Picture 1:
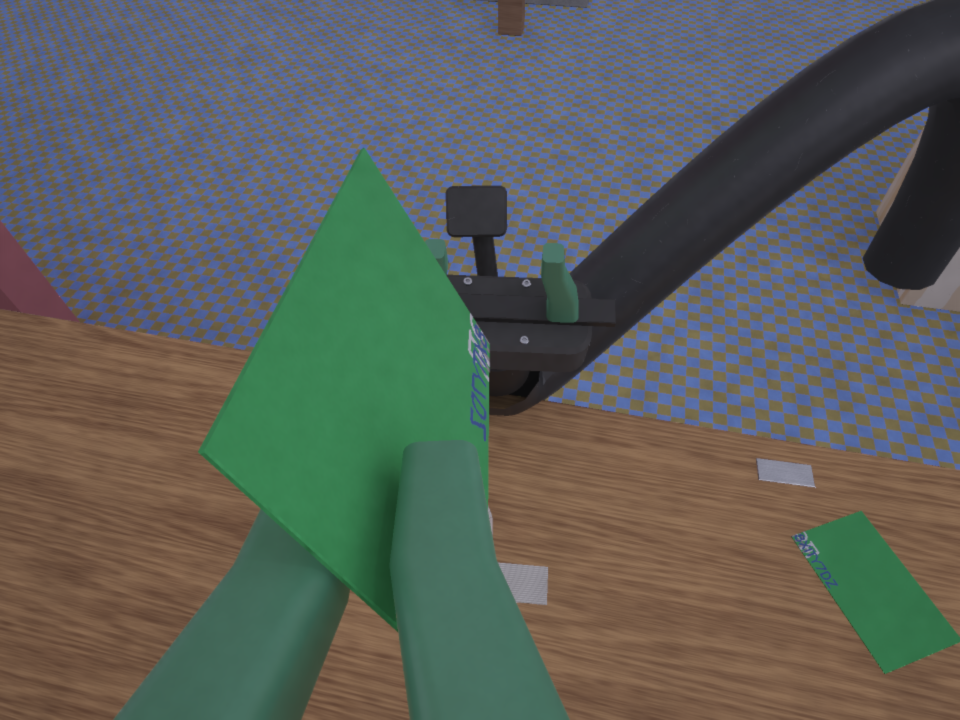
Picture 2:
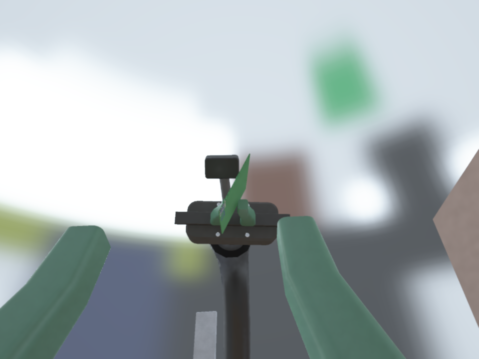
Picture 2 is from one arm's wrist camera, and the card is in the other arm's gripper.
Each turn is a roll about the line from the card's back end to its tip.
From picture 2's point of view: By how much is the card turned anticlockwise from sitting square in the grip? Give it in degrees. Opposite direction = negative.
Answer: -26

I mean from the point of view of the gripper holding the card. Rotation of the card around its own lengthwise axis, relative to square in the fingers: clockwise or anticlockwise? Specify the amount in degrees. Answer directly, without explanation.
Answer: 26° anticlockwise
